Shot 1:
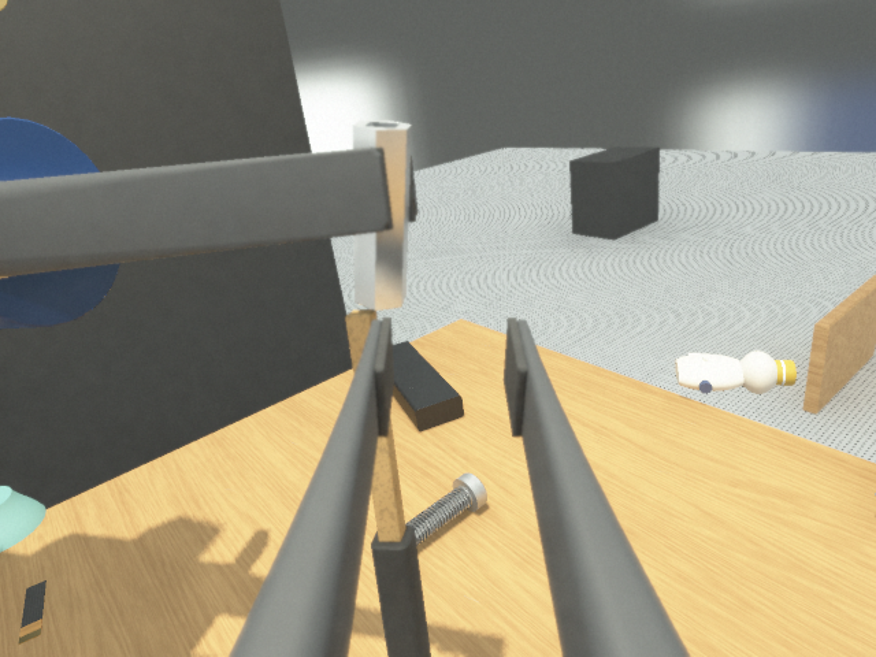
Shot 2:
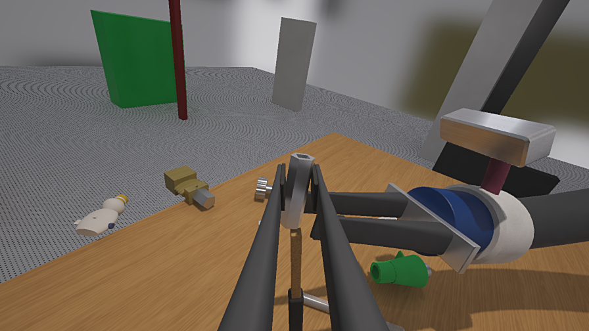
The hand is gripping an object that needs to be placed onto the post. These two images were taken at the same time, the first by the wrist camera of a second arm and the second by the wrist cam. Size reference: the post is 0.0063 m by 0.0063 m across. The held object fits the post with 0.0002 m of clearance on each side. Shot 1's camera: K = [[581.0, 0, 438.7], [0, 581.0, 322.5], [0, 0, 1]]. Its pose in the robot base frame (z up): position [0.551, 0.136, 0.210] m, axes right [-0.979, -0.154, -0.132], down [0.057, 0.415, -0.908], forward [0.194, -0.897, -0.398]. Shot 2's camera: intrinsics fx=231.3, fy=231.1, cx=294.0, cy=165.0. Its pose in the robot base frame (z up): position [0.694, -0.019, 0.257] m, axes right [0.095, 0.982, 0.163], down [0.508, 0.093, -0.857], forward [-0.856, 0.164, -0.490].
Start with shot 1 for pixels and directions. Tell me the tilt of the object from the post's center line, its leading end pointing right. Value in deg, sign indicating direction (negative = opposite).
-7

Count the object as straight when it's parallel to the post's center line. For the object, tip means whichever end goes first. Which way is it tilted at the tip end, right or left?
left

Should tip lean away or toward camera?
toward

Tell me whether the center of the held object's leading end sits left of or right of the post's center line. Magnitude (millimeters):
Right, 5.4 mm

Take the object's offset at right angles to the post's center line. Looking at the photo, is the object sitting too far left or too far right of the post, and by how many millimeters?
Too far right, 5.4 mm

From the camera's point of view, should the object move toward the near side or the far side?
Toward the near side.

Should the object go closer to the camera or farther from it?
Closer
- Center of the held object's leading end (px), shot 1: (380, 299)
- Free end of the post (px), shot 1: (360, 312)
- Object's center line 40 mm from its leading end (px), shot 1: (382, 135)
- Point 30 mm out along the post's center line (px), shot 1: (343, 189)
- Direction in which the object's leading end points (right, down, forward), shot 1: [-0.05, 0.89, 0.46]
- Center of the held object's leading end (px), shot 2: (289, 223)
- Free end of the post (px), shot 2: (296, 231)
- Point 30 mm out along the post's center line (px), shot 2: (296, 190)
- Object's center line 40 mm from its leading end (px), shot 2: (302, 160)
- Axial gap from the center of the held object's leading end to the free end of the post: 2.1 mm
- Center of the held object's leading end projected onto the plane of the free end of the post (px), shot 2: (289, 226)
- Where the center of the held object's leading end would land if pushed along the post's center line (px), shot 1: (381, 307)

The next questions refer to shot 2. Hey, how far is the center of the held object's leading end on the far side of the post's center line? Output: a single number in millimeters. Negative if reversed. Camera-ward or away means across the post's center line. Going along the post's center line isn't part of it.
4.3

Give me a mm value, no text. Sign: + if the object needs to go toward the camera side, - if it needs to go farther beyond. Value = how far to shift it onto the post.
4.3
